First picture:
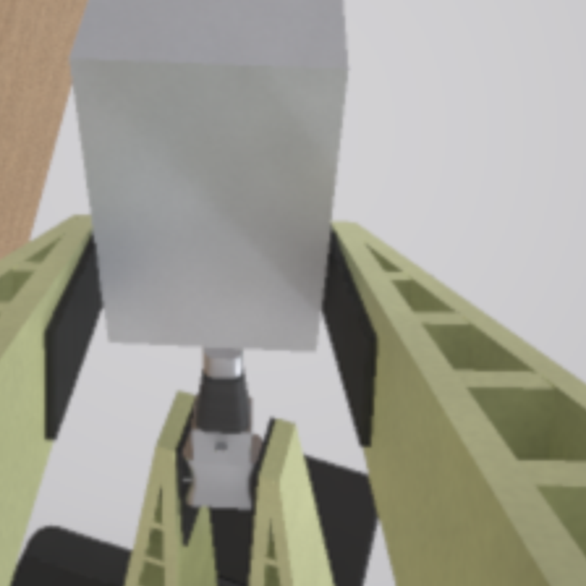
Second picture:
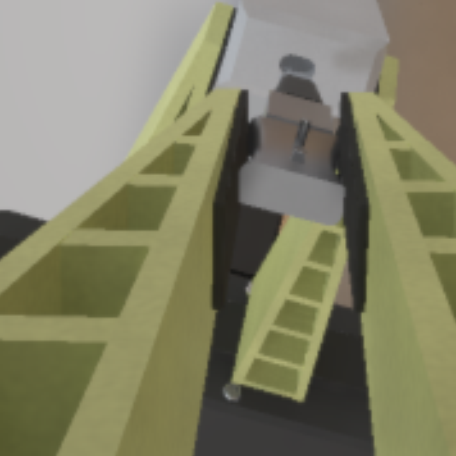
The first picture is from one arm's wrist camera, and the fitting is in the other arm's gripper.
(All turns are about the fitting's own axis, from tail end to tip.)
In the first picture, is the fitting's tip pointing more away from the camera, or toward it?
Toward
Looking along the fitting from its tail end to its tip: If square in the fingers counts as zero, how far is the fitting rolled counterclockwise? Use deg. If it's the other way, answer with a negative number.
-14
